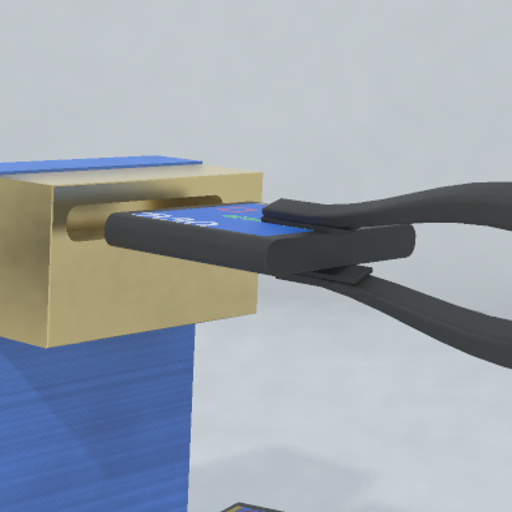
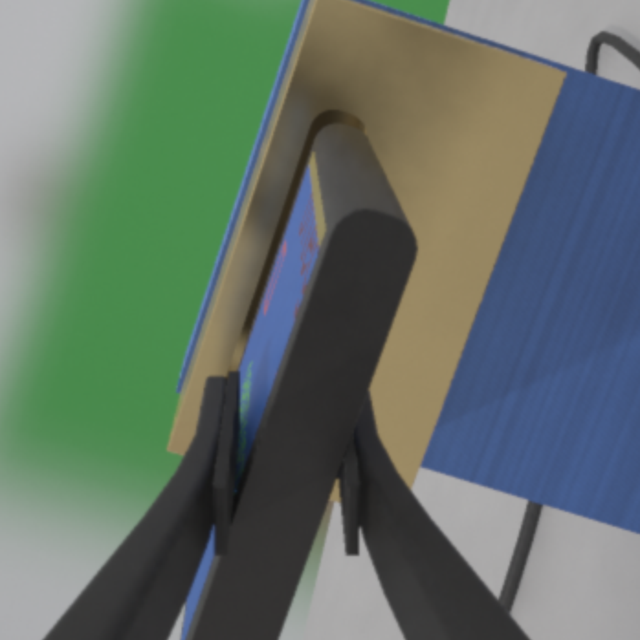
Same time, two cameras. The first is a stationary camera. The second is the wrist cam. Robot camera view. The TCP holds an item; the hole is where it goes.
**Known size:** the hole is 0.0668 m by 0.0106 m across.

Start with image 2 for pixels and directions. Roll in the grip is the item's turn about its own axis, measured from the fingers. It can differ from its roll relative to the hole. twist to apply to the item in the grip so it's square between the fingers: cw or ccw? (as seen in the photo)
ccw
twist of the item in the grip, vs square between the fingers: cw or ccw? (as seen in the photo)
cw
